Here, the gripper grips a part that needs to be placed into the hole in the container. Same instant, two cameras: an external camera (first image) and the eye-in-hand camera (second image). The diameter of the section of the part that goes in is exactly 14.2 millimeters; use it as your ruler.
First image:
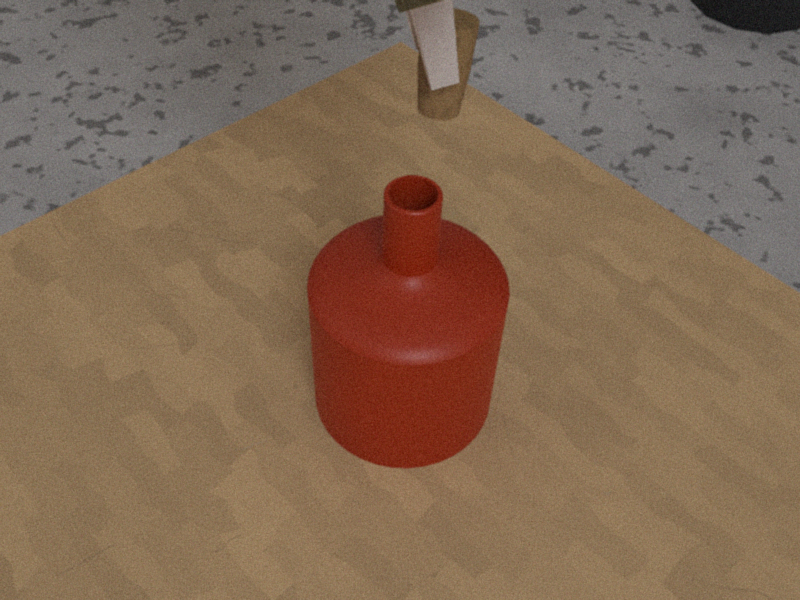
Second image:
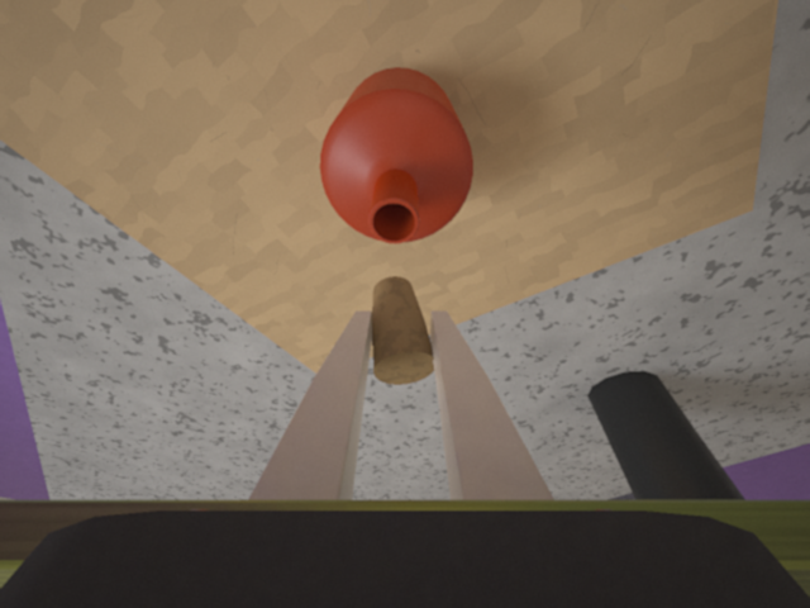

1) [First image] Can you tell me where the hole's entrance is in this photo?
[413, 193]
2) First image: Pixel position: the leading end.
[438, 110]
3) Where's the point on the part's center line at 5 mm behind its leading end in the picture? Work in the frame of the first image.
[440, 93]
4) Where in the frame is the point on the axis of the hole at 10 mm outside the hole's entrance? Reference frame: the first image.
[414, 167]
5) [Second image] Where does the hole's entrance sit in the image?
[393, 222]
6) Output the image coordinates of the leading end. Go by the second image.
[392, 290]
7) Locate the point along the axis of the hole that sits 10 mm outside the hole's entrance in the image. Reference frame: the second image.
[392, 238]
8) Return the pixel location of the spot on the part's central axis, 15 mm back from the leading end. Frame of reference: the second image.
[399, 332]
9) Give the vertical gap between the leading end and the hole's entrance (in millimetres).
29.1
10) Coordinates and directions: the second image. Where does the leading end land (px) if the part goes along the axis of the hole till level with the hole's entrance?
[395, 237]
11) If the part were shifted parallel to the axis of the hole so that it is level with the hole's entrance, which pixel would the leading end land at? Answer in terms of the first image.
[432, 190]
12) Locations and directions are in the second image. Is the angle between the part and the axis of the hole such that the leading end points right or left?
left
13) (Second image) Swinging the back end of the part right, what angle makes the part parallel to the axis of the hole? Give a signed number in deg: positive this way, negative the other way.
-9
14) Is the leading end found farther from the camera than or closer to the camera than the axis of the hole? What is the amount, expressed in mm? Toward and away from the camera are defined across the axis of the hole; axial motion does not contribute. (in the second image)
5.8 mm farther
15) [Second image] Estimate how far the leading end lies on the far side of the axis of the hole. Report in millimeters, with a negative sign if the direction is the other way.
5.8
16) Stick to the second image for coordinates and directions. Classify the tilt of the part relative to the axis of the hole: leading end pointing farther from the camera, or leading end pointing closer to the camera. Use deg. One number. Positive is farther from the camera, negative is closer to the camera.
-5
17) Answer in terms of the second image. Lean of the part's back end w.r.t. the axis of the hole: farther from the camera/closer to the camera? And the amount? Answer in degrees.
5° farther
